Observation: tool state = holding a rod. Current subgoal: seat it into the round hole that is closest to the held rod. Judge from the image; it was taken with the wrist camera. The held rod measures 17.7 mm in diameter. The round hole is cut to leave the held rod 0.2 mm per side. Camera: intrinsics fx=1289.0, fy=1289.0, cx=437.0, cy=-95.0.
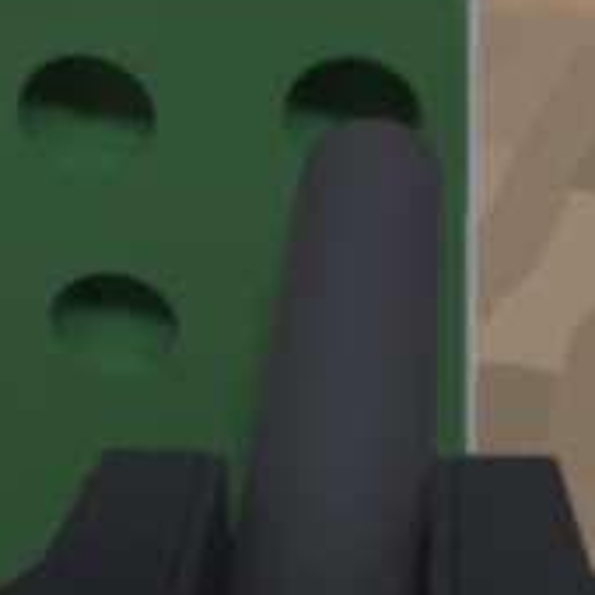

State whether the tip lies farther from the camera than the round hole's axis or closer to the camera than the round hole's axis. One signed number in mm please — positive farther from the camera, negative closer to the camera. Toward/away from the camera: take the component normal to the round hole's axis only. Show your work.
Tip at (372, 177), round hole at (352, 117)
Gap along the axis ≈ 8.9 mm
Pushed straight in, it lands at (376, 136)
Its miss has a component of 16.1 px farther from the camera
Scale that way ≈ 6.56 px/mm
Offset = 16.1 / 6.56 = 2.5 mm
Answer: 2.5
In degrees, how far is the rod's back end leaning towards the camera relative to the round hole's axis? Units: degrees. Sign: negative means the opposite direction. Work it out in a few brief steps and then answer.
Tip at (372, 177)
50 mm back along its center line: (334, 538)
If it were straight, that would be at (332, 516)
The difference has a component of 22.9 px farther from the camera
At about 8.21 px/mm, that's 22.9 / 8.21 = 2.8 mm
Its back end leans asin(2.8 / 50) = 3° that way, so its tip points closer to the camera
Answer: -3
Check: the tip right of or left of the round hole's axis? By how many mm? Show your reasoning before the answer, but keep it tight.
Tip at (372, 177), round hole at (352, 117)
Gap along the axis ≈ 8.9 mm
Pushed straight in, it lands at (376, 136)
Its miss has a component of 27.0 px right
Scale that way ≈ 7.76 px/mm
Offset = 27.0 / 7.76 = 3.5 mm
Answer: 3.5 mm right
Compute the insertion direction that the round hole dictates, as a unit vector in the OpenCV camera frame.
[0.02, -0.40, 0.92]
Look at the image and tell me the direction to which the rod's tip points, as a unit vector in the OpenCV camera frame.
[0.02, -0.45, 0.89]
